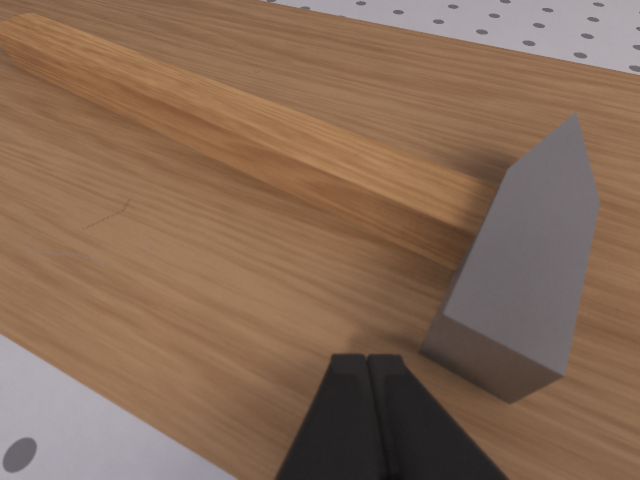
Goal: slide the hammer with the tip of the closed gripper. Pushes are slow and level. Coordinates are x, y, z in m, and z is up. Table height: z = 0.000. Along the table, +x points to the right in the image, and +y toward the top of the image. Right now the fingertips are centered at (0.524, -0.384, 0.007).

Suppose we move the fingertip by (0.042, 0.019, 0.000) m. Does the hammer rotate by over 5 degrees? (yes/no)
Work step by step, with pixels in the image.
The push goes from (365, 366) to (522, 293).
In the image, it goes mostly right.
The center of mass is at (454, 220). Projected to the push's height, it's at (450, 228).
The push's line passes below the center of mass.
Pushing right, below the center of mass, turns it counterclockwise.
Answer: yes

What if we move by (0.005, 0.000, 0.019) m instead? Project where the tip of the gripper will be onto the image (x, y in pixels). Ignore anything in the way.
(403, 335)

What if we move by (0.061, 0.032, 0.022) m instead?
(629, 197)
